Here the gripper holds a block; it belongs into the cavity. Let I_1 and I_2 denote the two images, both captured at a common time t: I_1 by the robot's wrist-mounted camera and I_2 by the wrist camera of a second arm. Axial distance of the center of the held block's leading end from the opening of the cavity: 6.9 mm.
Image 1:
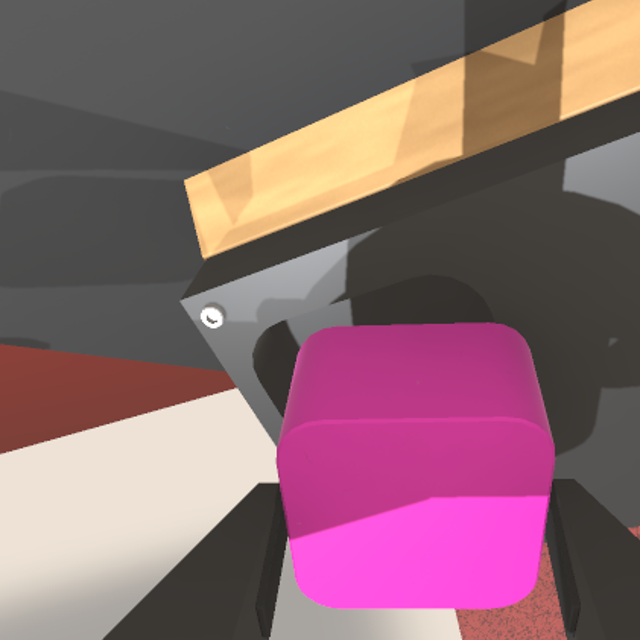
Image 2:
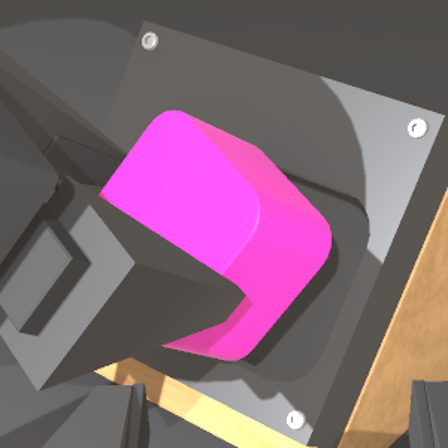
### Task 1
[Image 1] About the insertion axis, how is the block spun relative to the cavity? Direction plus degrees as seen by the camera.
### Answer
CW 21°

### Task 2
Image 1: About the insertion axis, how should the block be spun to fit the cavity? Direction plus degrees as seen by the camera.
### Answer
CCW 21°

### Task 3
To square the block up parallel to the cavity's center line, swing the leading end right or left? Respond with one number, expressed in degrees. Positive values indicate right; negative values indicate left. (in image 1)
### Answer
6

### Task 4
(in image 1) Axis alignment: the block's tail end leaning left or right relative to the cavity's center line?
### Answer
right

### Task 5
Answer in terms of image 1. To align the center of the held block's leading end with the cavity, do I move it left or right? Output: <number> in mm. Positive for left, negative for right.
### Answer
5.0

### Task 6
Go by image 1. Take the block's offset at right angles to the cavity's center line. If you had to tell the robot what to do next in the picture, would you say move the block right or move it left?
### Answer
I'd say move it left.

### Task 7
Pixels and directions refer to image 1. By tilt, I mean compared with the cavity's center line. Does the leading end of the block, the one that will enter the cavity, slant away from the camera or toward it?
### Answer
away

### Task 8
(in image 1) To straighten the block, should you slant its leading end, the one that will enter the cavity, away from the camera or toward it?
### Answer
toward

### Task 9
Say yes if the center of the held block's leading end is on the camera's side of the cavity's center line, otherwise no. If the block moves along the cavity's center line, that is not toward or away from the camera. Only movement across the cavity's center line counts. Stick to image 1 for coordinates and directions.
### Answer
yes
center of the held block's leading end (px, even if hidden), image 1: (413, 421)
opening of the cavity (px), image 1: (395, 402)
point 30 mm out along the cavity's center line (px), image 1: (377, 492)
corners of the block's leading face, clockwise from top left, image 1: (294, 328), (532, 322), (513, 500), (317, 502)
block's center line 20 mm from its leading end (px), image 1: (414, 479)
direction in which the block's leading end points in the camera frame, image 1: [0.03, -0.64, 0.77]
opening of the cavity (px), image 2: (261, 267)
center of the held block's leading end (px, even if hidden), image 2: (238, 252)
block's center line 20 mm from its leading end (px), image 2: (194, 236)
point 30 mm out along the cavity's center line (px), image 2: (207, 248)
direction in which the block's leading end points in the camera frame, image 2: [0.61, 0.12, 0.78]
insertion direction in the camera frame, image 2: [0.51, 0.09, 0.85]
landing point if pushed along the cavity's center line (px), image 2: (250, 256)
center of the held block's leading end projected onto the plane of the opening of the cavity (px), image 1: (416, 403)
